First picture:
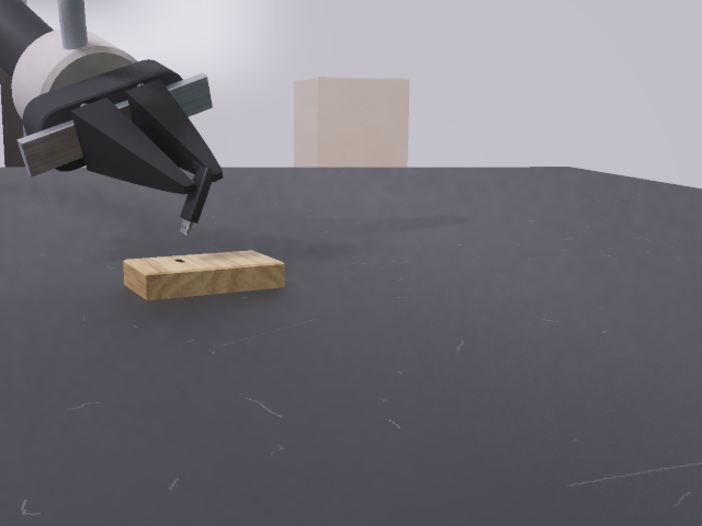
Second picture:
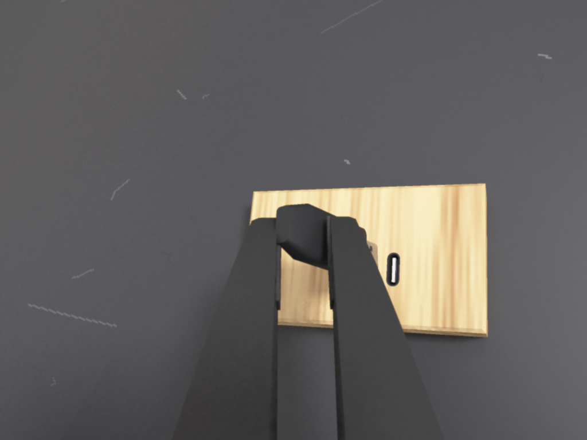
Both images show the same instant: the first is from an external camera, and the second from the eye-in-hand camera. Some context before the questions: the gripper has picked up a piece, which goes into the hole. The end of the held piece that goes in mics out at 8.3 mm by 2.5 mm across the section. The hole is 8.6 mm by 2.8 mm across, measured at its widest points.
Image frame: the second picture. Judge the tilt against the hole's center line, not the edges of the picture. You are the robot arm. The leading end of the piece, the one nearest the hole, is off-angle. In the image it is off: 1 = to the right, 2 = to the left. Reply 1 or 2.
1
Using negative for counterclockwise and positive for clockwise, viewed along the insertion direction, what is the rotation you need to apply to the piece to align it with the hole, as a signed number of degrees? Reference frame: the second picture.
+6°
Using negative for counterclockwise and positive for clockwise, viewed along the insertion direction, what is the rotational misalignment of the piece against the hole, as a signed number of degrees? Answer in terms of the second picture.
-6°
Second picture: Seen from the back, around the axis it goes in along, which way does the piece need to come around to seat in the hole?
Clockwise
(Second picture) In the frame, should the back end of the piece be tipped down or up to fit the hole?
down
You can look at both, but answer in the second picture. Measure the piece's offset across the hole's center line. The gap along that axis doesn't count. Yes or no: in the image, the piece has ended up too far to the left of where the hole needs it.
Yes
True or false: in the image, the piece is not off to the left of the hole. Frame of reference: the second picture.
False
